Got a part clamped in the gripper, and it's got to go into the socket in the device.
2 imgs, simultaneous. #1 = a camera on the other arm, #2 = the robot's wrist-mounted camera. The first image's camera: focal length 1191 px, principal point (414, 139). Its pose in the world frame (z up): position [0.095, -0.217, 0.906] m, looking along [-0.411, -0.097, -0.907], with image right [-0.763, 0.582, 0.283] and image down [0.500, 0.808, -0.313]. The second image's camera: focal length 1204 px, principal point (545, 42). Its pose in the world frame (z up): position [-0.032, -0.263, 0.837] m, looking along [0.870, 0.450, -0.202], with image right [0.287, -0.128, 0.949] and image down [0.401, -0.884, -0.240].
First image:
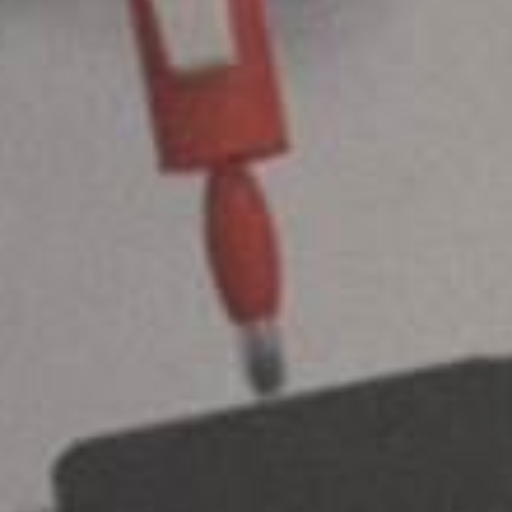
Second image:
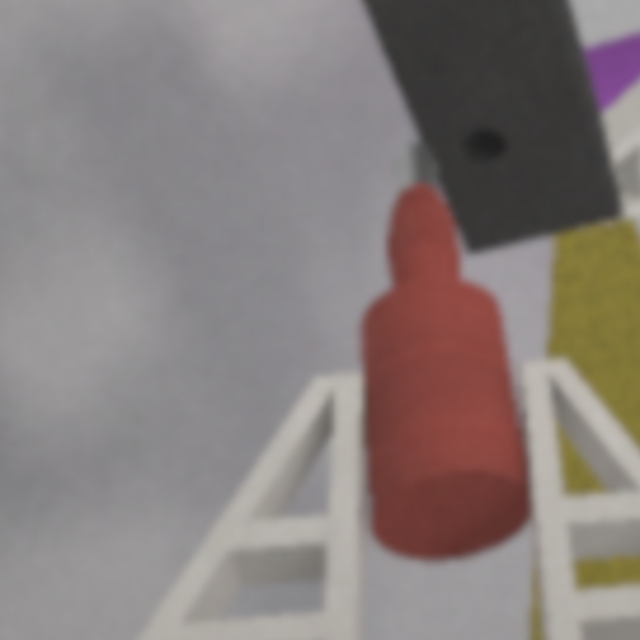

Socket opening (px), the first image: (255, 404)
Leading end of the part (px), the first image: (269, 394)
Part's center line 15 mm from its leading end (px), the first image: (238, 231)
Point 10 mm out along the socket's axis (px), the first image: (235, 287)
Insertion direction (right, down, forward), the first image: [0.20, 0.97, -0.15]
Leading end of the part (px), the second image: (412, 152)
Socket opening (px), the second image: (483, 146)
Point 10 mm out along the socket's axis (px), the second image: (491, 219)
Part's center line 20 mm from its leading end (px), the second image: (429, 310)
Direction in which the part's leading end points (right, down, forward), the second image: [-0.16, -0.62, 0.77]
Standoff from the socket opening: 0.4 mm
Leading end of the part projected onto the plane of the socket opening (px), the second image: (412, 149)
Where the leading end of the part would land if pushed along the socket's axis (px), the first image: (270, 398)
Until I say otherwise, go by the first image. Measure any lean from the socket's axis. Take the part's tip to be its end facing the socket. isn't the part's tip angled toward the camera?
no
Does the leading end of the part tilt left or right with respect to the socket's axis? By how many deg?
0.5° right
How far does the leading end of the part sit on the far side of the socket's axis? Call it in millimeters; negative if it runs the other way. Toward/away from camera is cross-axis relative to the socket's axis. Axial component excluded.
7.0
